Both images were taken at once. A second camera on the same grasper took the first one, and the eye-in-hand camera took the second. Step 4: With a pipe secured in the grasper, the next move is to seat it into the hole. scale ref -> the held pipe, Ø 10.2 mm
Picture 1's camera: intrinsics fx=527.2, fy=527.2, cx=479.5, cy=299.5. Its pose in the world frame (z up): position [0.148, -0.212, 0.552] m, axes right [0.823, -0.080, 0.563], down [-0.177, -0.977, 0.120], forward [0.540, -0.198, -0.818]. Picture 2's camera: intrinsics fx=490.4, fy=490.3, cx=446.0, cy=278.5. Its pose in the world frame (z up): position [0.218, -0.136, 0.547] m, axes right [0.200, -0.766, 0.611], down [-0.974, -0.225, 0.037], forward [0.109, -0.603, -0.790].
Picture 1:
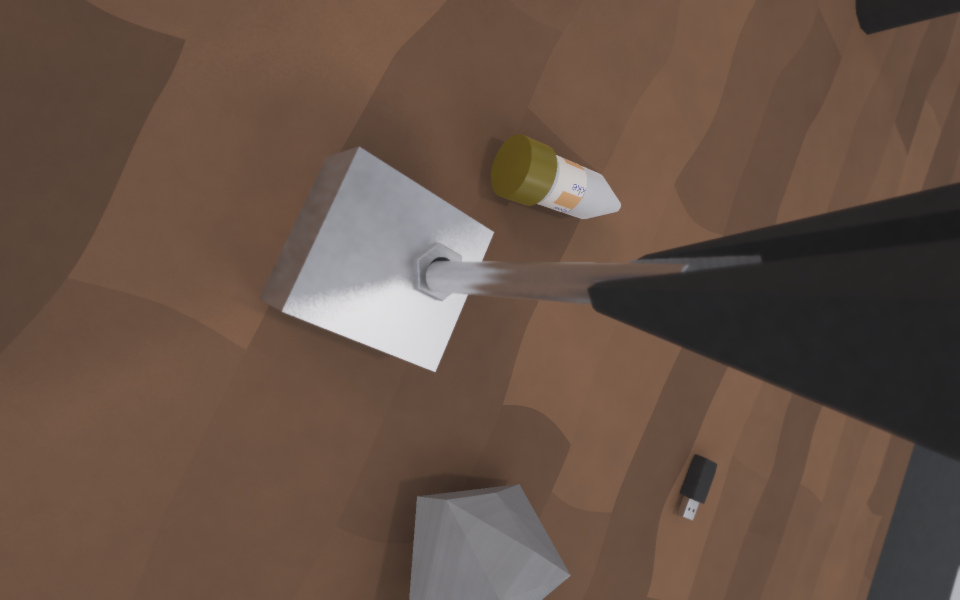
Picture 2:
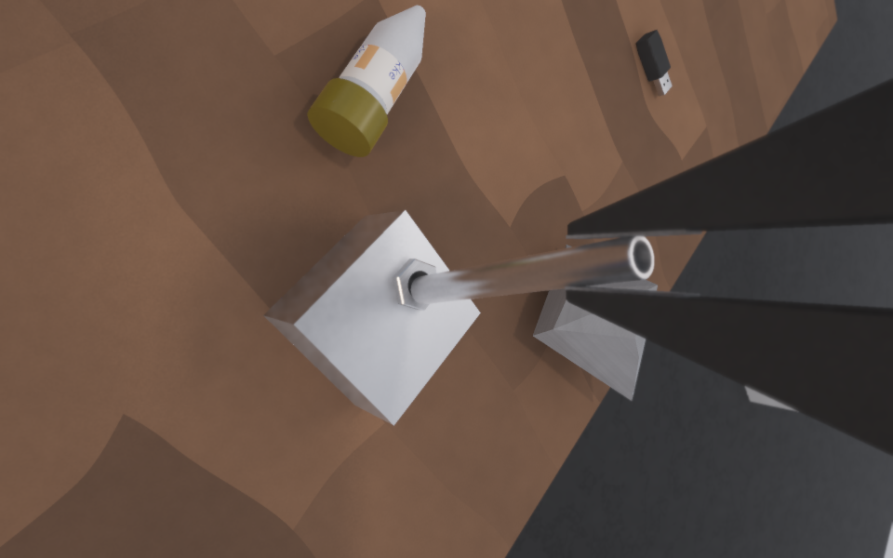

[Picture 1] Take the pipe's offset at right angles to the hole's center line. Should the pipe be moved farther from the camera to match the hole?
Yes
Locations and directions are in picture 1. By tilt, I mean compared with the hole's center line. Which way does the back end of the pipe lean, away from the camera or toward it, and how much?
Away from the camera, 7 degrees.
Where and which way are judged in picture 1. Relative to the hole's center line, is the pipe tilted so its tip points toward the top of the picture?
no
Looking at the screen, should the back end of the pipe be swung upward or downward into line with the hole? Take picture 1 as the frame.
downward
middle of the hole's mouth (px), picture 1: (441, 272)
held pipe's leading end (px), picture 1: (438, 276)
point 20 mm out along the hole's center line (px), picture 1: (474, 277)
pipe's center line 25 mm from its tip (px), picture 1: (490, 279)
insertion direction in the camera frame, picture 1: [-0.56, -0.12, 0.82]
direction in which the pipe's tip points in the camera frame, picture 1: [-0.67, -0.06, 0.74]
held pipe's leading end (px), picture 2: (422, 290)
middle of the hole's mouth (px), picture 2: (419, 284)
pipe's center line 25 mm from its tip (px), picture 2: (467, 283)
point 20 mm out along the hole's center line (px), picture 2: (454, 287)
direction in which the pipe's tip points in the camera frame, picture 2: [-0.61, 0.11, 0.79]
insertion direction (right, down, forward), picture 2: [-0.61, -0.04, 0.79]
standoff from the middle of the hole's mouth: 1 mm
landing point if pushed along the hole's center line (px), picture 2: (421, 290)
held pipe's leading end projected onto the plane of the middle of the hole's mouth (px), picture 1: (437, 276)
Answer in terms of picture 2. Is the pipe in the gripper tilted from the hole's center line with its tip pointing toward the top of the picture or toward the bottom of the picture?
down
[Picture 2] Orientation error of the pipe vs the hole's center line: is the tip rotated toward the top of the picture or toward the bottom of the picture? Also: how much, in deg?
8° down
